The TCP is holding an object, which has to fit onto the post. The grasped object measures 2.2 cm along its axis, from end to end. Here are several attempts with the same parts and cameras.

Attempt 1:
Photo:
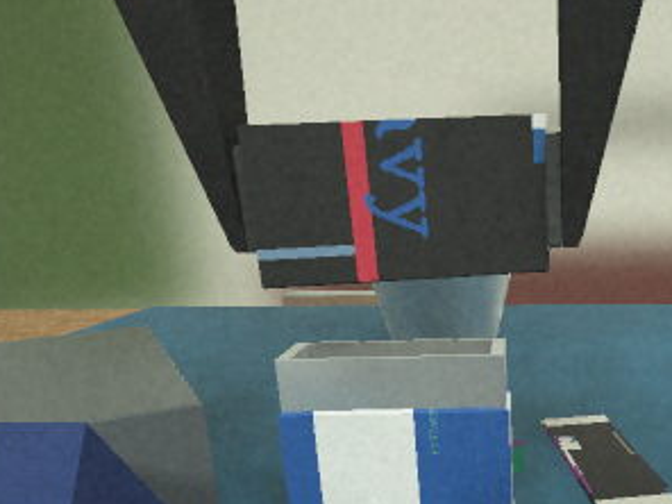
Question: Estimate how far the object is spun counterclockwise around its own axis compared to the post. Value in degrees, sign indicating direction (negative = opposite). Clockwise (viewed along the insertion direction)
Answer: 8
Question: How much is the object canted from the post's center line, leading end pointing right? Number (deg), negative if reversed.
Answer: 1
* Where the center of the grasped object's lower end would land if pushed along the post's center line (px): (414, 357)
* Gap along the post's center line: 14 mm

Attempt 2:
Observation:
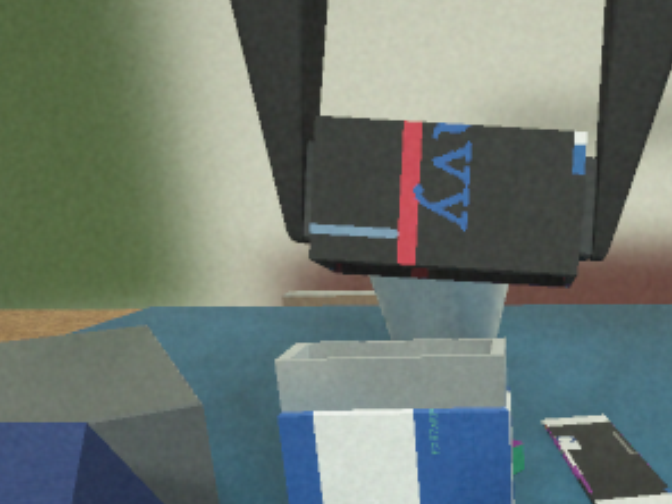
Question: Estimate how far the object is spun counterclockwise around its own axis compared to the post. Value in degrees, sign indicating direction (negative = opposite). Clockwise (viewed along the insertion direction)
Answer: 0
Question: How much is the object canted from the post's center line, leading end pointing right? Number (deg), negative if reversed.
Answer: -7
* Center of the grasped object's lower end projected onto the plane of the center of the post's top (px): (452, 346)
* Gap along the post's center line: 12 mm

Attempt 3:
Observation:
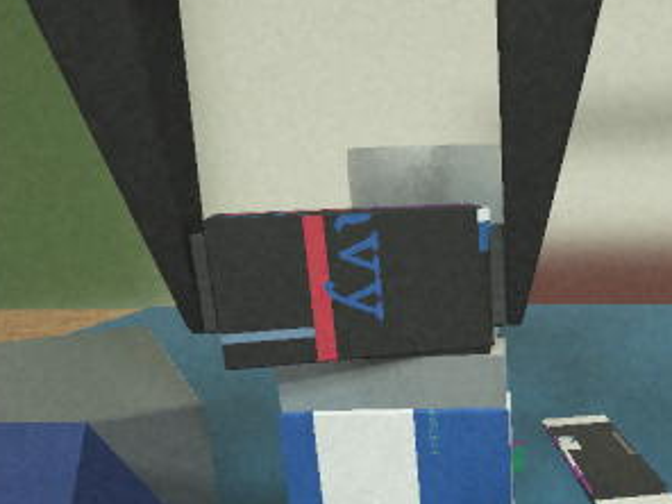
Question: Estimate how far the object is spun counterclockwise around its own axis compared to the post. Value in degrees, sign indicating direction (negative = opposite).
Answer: 16
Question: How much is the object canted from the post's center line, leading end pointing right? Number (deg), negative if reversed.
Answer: 0
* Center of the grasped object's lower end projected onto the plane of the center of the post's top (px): (361, 353)
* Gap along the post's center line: 1 mm

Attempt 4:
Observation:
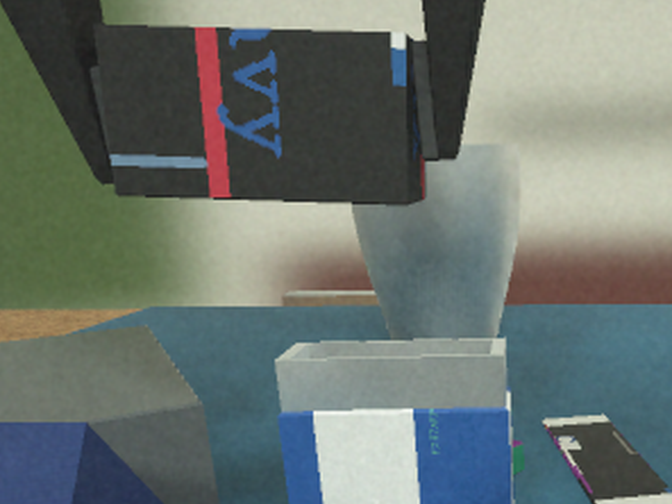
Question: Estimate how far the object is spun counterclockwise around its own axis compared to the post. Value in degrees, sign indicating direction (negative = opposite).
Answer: -1
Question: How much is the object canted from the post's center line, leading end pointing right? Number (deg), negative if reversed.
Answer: -3
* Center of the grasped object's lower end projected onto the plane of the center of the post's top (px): (300, 361)
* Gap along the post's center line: 26 mm

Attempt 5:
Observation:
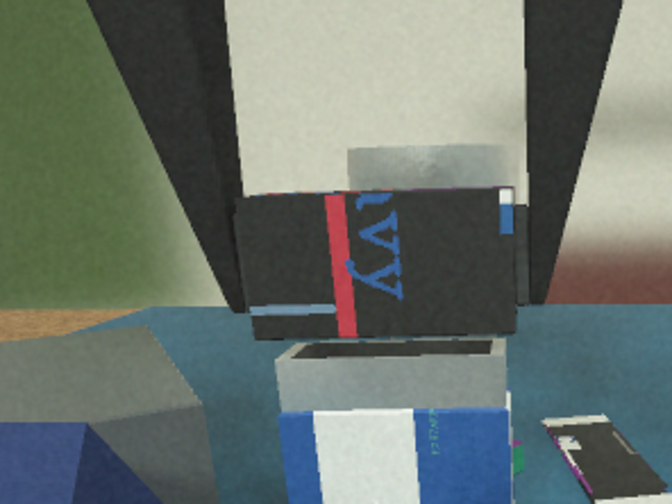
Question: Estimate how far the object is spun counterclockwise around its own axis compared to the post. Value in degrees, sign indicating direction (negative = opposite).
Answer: 0
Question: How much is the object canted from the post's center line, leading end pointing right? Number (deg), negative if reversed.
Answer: 0
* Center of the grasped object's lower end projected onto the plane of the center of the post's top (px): (395, 348)
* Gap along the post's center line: 4 mm

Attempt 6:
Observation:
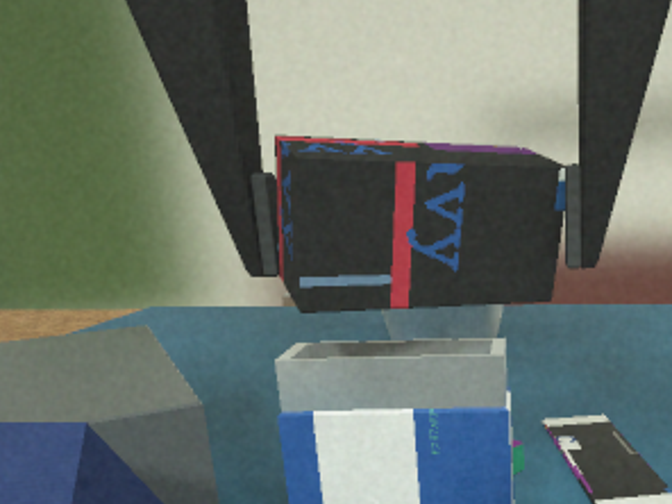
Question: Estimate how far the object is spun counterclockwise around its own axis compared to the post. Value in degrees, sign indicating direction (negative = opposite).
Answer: 26
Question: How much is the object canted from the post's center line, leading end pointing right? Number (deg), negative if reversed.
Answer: -7
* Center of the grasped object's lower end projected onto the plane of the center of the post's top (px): (421, 348)
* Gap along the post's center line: 10 mm

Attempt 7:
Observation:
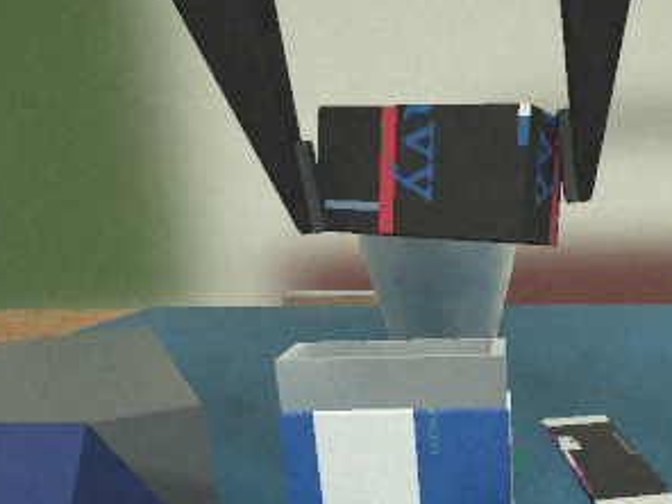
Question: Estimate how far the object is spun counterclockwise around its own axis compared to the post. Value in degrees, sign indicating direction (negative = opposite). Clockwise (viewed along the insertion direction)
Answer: -23
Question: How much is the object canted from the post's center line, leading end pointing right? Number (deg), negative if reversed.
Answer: -6
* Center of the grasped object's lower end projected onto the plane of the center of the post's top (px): (441, 325)
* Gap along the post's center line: 17 mm

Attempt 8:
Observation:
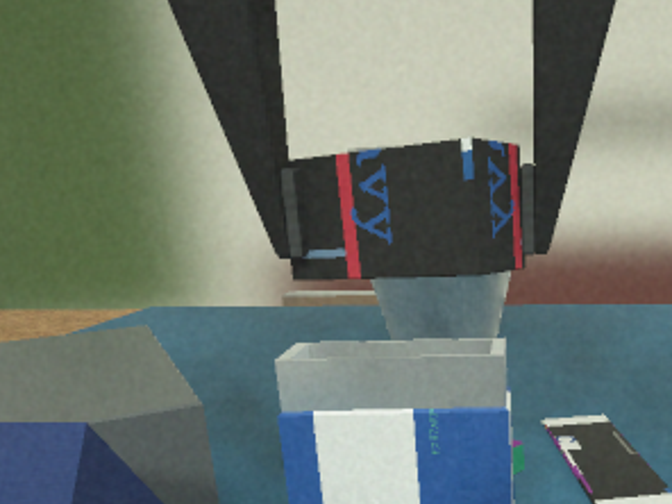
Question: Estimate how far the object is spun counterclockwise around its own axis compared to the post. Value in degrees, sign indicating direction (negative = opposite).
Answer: -26
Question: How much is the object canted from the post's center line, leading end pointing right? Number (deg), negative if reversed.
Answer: 1
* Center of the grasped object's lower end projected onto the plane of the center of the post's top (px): (411, 326)
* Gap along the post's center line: 10 mm
